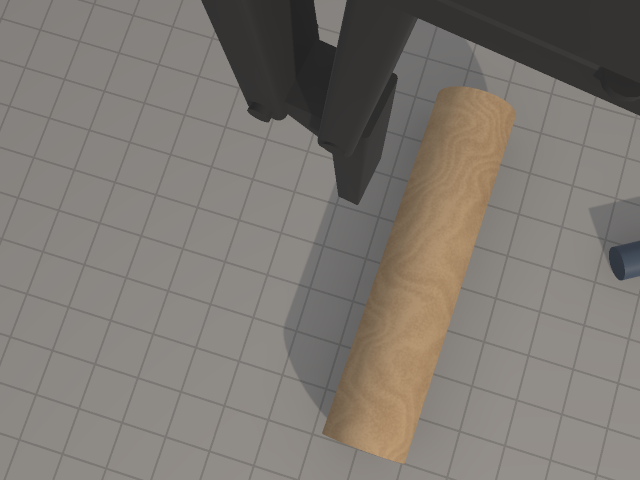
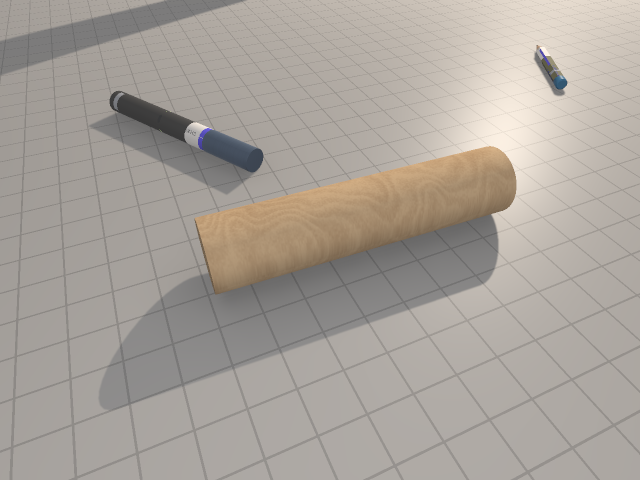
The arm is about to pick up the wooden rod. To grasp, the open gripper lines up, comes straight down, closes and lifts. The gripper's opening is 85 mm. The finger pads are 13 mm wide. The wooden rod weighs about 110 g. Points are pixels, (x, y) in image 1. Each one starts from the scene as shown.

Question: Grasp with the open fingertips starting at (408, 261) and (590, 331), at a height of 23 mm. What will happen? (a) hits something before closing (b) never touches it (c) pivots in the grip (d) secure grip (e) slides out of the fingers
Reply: a

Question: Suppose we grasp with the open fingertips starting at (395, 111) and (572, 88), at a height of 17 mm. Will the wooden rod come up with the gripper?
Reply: No.

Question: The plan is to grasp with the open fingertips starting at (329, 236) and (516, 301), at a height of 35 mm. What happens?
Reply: It slips out of the fingers as they lift.

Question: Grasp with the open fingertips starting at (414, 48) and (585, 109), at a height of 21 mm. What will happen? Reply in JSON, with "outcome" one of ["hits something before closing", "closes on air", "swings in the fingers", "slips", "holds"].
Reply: {"outcome": "closes on air"}

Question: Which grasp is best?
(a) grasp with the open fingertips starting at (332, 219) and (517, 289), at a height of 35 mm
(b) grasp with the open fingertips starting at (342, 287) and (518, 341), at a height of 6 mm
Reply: (b)
